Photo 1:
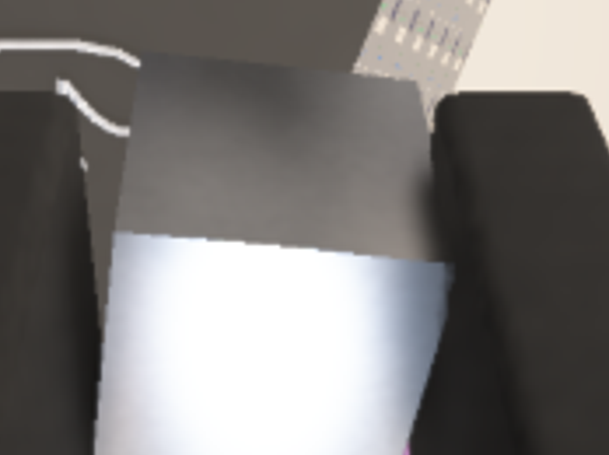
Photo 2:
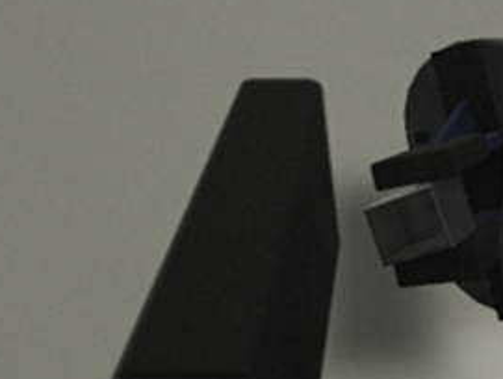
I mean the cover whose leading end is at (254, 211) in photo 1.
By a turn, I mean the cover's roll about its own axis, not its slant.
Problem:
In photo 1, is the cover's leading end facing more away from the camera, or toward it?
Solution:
away
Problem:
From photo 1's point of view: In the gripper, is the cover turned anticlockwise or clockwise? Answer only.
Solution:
clockwise
